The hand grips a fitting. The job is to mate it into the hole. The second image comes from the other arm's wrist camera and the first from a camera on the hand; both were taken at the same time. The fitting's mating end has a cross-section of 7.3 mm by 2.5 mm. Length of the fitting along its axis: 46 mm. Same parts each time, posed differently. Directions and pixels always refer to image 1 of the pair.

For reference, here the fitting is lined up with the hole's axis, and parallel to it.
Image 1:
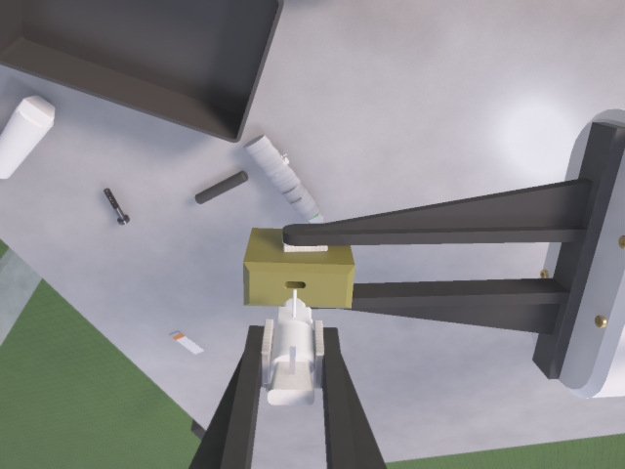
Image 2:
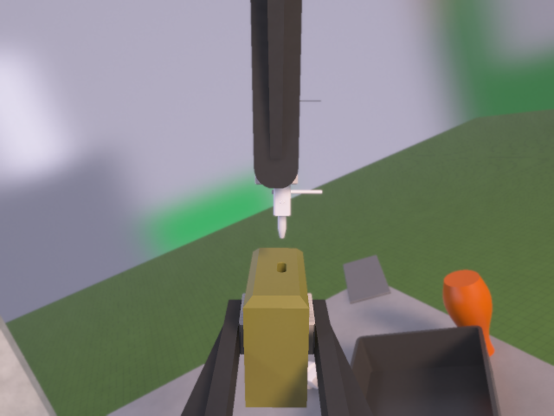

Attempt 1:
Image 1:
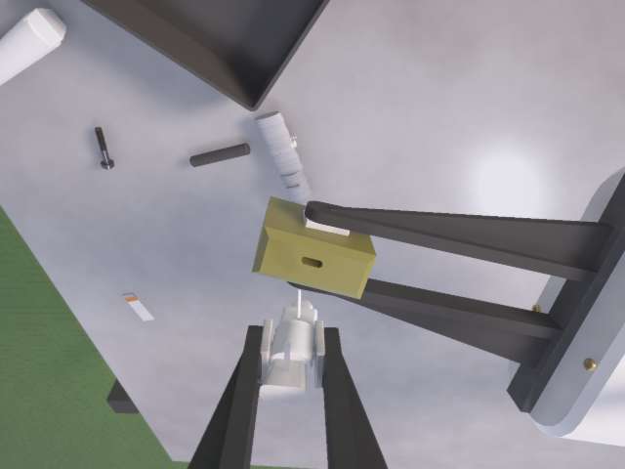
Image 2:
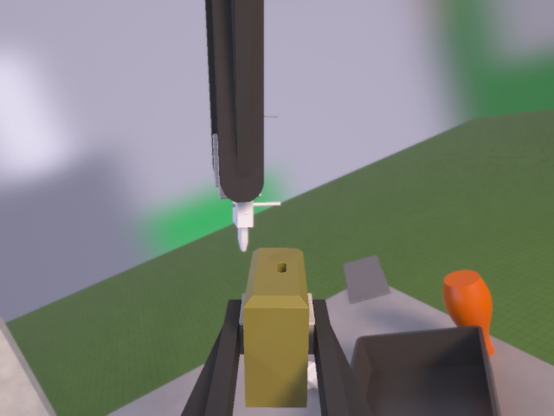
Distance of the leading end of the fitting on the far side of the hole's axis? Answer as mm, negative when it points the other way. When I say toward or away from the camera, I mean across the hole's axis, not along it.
+11.6

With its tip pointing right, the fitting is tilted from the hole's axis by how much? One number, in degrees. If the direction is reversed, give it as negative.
+6

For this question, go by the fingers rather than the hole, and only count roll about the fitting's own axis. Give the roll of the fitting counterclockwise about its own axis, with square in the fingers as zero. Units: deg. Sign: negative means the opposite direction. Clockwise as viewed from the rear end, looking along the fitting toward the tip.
0
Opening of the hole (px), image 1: [311, 262]
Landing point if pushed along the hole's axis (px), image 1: [302, 293]
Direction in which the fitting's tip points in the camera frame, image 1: [0.08, -0.35, 0.93]

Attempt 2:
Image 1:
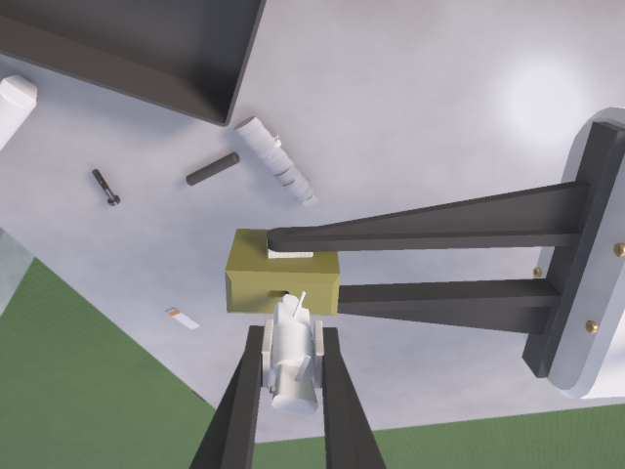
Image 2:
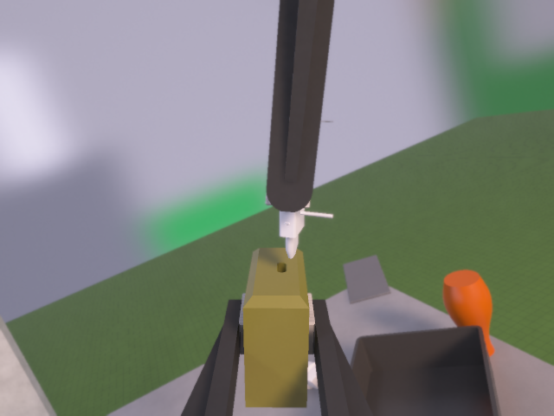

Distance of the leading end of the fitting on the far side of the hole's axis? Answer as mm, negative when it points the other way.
-3.2

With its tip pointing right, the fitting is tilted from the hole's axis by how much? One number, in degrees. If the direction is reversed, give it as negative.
-3

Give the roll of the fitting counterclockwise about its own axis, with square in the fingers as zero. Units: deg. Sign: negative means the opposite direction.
-17
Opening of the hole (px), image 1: [278, 294]
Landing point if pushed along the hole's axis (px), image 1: [290, 287]
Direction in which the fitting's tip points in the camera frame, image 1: [-0.07, -0.46, 0.89]

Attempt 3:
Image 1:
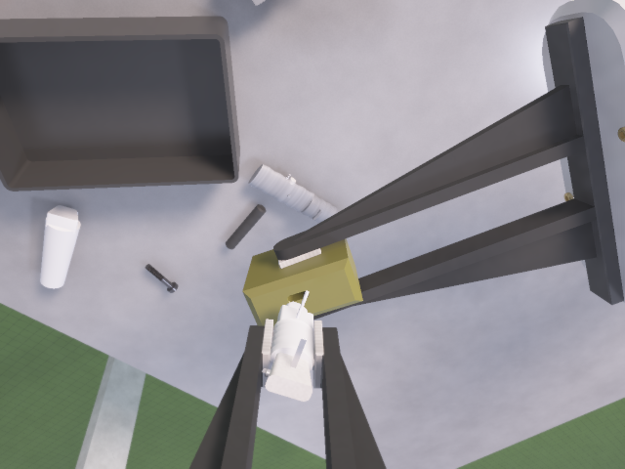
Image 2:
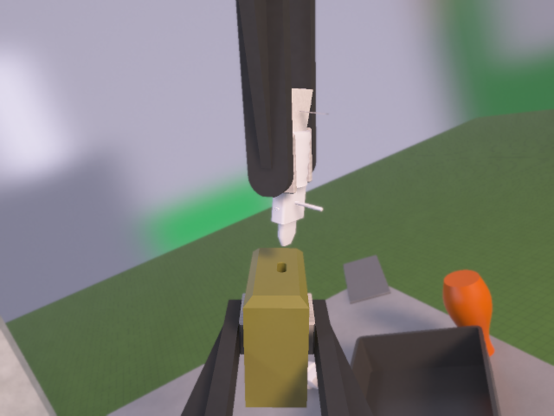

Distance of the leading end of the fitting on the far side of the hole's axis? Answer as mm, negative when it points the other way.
-1.3

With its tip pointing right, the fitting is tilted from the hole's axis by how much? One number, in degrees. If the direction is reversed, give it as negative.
+1

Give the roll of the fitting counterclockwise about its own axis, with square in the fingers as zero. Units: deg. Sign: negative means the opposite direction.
-17
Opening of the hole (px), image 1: [298, 297]
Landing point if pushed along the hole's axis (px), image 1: [297, 293]
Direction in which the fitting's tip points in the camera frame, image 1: [0.01, -0.30, 0.95]
